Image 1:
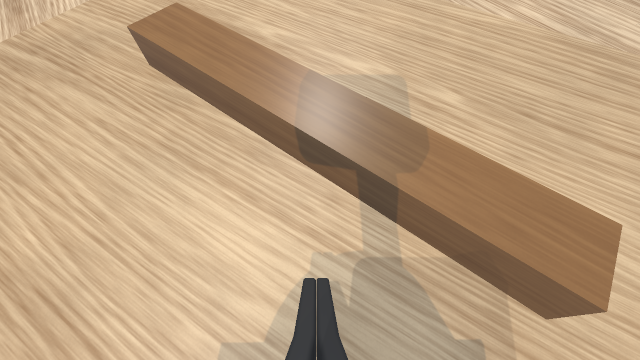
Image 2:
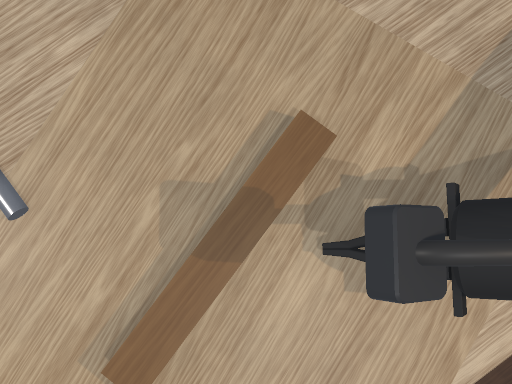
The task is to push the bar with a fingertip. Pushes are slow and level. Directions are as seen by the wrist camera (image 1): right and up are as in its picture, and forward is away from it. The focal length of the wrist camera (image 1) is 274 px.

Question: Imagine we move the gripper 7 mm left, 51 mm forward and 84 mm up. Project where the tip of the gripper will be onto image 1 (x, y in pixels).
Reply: [304, 109]

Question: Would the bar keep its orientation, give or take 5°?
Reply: Yes

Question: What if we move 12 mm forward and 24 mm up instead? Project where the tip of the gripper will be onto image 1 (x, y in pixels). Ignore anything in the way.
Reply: [316, 228]

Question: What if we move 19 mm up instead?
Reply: [316, 247]

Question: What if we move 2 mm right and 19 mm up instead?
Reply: [321, 246]

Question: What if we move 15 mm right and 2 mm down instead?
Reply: [357, 303]
